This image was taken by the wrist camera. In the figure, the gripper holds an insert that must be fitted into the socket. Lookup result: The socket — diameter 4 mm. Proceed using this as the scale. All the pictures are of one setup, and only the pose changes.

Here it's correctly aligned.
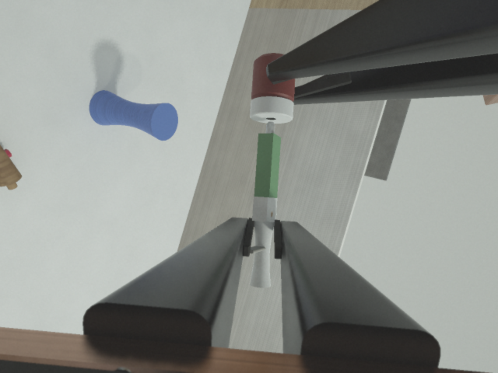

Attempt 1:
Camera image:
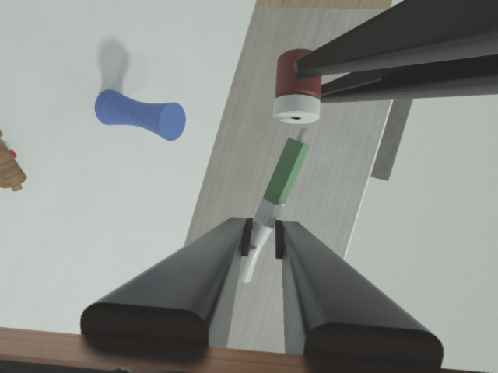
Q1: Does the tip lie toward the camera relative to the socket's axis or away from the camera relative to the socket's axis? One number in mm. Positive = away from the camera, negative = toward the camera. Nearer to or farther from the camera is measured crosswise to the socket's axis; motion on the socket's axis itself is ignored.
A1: -1.8

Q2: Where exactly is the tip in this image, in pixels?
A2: (305, 128)

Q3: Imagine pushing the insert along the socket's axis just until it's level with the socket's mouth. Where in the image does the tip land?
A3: (306, 117)

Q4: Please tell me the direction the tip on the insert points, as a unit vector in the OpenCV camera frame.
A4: [0.37, -0.91, -0.20]

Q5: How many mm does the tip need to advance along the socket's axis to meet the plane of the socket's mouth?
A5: 4.1 mm

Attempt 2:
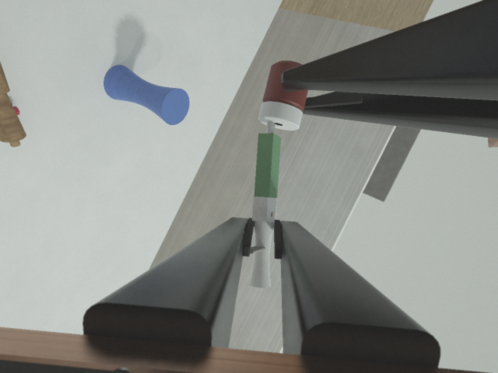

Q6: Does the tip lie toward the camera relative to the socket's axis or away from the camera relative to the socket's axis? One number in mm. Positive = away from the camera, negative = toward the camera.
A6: -2.6

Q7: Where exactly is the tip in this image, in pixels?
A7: (270, 122)

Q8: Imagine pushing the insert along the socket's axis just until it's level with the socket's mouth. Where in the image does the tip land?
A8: (271, 121)

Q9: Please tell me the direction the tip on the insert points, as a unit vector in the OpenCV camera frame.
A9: [0.07, -1.00, 0.03]

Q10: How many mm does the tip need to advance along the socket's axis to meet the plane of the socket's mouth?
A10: 0.5 mm

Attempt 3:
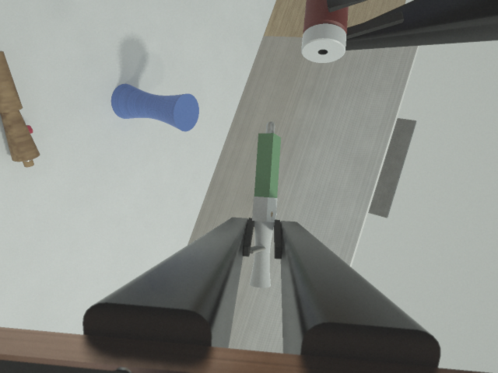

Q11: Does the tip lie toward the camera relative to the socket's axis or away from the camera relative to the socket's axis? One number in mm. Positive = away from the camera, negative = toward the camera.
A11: 3.1

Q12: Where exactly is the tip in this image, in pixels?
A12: (270, 122)

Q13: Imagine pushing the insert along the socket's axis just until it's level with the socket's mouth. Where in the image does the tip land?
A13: (278, 54)

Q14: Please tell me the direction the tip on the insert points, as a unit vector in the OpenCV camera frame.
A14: [0.07, -1.00, 0.03]

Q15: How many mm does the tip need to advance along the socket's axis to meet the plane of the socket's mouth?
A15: 30.0 mm

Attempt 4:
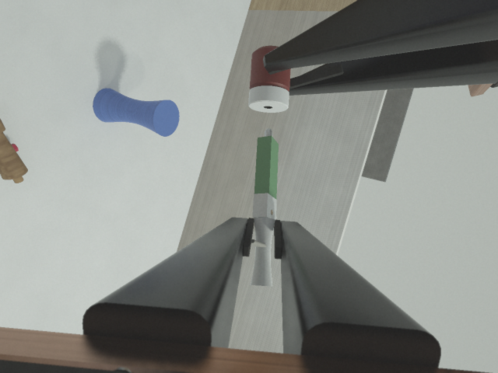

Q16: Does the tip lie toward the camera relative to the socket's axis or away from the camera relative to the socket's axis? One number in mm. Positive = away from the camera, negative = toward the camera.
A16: 1.5

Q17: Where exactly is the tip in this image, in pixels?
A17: (268, 129)

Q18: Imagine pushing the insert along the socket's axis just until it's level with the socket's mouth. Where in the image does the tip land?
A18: (270, 108)

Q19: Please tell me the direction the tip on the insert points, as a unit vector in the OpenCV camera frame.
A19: [0.06, -0.96, 0.28]

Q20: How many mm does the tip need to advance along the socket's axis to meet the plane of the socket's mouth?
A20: 9.4 mm

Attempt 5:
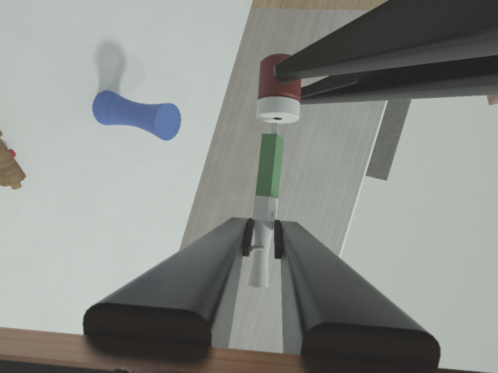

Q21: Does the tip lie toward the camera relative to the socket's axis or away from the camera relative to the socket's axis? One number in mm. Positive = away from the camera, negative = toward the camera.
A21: 0.5

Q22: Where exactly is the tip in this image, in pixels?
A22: (274, 123)

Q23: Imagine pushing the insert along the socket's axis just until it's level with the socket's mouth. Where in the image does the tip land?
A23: (275, 118)

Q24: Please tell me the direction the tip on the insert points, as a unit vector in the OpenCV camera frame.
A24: [0.11, -0.99, 0.08]

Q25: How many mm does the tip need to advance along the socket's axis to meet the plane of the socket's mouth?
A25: 1.9 mm
